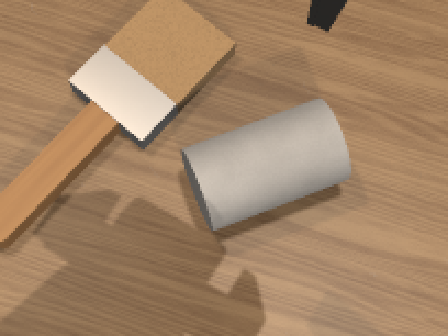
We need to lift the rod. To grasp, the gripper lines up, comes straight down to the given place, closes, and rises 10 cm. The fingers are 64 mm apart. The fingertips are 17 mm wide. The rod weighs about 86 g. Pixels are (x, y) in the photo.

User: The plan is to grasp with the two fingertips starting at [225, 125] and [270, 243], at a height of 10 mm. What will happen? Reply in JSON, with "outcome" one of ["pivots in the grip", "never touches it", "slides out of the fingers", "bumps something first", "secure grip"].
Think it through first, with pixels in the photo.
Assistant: Way in: clear.
The fingers overlap it by 31 mm from their tips.
Width at the pads: 41 mm
Once gripped, the pads press on it head-on.
Weight: about 86 g
Center of mass: [265, 164], 10 mm horizontally from the middle of where it's gripped
The pads can hold that.
Answer: {"outcome": "secure grip"}
